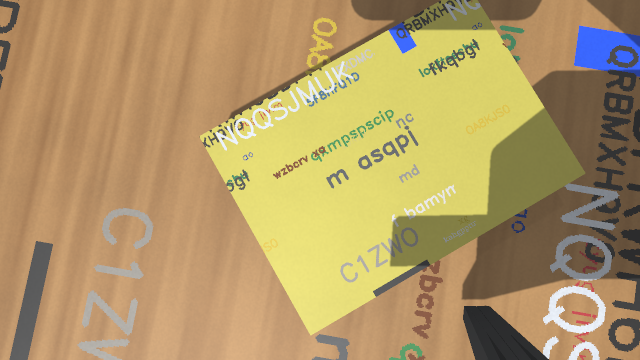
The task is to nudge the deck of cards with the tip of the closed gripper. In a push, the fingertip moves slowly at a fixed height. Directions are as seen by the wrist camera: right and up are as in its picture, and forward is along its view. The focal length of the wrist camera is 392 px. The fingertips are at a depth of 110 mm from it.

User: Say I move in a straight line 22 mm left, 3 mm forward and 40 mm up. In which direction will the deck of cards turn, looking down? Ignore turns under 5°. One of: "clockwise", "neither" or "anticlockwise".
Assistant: neither
